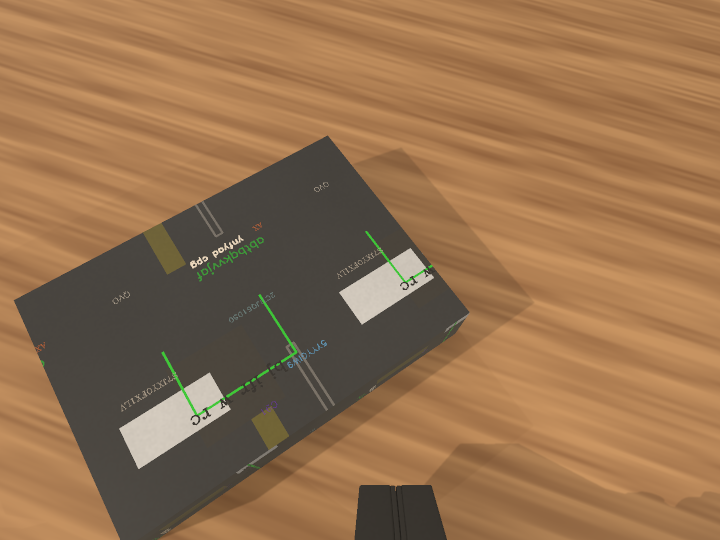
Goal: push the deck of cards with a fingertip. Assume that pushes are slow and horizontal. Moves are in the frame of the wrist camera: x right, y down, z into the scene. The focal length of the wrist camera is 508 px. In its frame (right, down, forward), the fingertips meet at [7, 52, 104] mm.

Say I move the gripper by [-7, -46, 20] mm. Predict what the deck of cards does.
It slides, and turns counterclockwise by about 30° (seen from above).

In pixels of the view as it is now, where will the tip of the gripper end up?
[359, 293]

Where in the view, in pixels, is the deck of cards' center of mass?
[249, 318]

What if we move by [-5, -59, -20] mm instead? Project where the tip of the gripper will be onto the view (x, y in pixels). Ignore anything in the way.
[367, 224]

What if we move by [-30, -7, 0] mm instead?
[244, 485]
